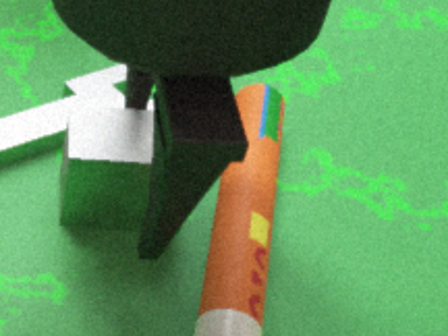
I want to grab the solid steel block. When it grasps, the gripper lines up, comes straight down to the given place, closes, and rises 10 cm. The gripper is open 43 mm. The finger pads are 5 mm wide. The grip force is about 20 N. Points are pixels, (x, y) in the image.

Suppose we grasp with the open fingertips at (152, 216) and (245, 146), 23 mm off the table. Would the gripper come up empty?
Yes
